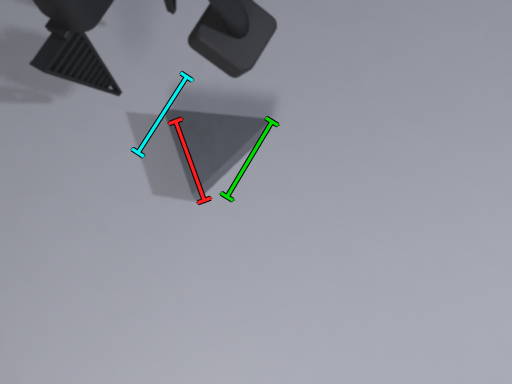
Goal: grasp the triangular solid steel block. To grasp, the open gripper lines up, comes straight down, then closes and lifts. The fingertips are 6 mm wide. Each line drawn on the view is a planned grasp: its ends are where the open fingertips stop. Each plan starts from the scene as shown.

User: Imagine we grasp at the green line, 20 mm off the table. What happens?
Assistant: It slips out of the fingers as they lift.

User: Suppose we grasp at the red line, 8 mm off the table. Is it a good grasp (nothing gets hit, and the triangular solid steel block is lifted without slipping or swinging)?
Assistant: No.

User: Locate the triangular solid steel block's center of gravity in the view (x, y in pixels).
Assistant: (210, 145)
